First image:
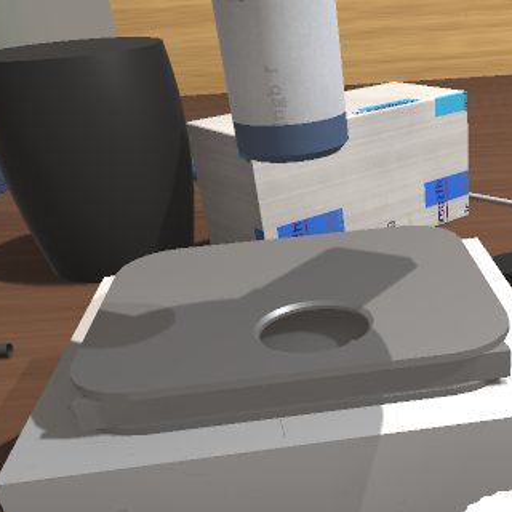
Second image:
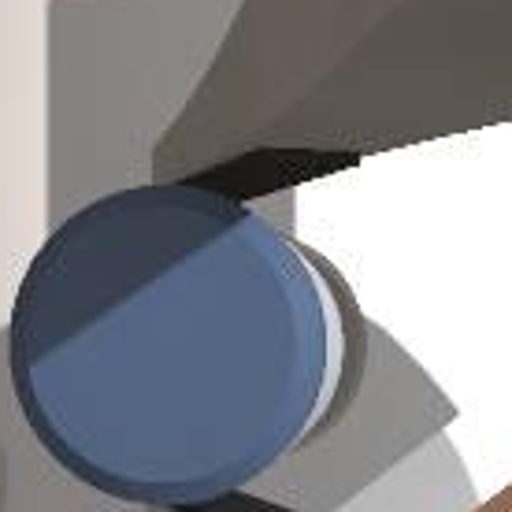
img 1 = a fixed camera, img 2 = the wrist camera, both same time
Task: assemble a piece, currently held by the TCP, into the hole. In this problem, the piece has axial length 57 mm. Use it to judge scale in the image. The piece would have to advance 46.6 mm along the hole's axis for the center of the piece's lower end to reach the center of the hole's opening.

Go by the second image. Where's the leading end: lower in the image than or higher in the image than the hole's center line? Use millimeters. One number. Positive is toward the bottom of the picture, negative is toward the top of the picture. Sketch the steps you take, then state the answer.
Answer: Leading end at (231, 346), hole at (254, 345)
Gap along the axis ≈ 46.6 mm
Pushed straight in, it lands at (265, 346)
Its miss has a component of 1.5 px toward the bottom of the picture
Scale that way ≈ 7.03 px/mm
Offset = 1.5 / 7.03 = 0.2 mm
Answer: 0.2

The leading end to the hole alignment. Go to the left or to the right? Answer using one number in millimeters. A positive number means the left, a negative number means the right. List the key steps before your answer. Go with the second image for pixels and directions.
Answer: Leading end at (231, 346), hole at (254, 345)
Gap along the axis ≈ 46.6 mm
Pushed straight in, it lands at (265, 346)
Its miss has a component of 10.7 px to the right
Scale that way ≈ 6.87 px/mm
Offset = 10.7 / 6.87 = 1.6 mm
Answer: 1.6
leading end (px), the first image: (294, 150)
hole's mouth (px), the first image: (313, 324)
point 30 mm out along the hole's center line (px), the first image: (299, 217)
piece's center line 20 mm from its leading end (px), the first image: (282, 60)
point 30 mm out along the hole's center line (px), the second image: (233, 344)
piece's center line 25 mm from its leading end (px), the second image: (206, 345)
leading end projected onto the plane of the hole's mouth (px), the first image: (318, 325)

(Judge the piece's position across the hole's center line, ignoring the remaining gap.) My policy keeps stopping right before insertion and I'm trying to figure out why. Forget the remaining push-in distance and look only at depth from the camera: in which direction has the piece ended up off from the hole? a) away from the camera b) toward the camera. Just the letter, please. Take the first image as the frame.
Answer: b
